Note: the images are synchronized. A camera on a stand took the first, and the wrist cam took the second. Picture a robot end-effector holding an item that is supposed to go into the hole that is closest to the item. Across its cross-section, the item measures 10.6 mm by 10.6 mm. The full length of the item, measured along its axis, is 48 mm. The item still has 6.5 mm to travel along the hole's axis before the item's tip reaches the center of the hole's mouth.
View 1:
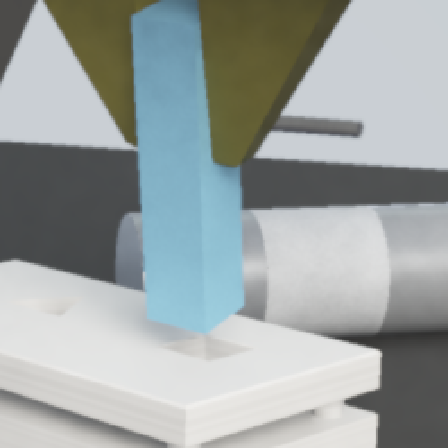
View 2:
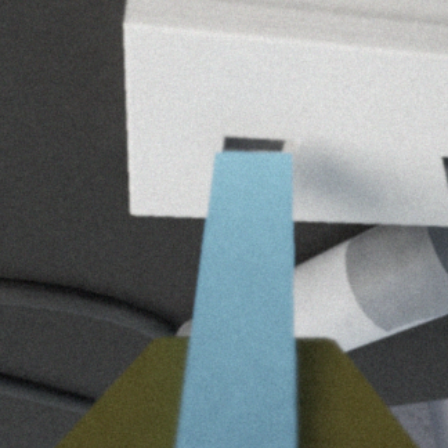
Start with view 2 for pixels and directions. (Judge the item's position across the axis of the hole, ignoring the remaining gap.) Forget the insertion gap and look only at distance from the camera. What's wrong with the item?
Too close to the camera.
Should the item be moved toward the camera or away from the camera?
away from the camera
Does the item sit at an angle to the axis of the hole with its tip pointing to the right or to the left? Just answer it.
Right
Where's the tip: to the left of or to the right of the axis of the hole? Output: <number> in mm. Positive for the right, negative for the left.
0
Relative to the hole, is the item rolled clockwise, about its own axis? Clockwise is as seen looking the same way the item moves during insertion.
No
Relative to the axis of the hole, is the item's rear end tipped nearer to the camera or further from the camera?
Nearer
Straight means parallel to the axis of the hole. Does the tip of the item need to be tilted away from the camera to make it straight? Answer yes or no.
no
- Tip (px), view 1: (195, 312)
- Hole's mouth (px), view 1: (207, 347)
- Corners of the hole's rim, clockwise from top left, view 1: (157, 346), (205, 334), (257, 347), (209, 360)
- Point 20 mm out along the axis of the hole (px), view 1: (210, 220)
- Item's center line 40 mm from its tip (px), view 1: (185, 63)
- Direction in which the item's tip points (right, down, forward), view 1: [0.07, 0.88, 0.47]
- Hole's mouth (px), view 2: (256, 160)
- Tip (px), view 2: (254, 180)
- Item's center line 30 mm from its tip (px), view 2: (243, 376)
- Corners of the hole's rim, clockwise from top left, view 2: (225, 136), (298, 141), (284, 181), (217, 178)
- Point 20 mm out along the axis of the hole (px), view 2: (262, 279)
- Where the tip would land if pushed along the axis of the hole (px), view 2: (252, 143)
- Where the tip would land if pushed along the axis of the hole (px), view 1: (194, 353)
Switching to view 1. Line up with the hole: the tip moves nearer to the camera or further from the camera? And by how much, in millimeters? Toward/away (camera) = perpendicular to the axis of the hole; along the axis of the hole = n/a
Further, 4 mm
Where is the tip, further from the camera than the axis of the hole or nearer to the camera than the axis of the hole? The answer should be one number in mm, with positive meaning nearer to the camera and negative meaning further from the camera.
+4
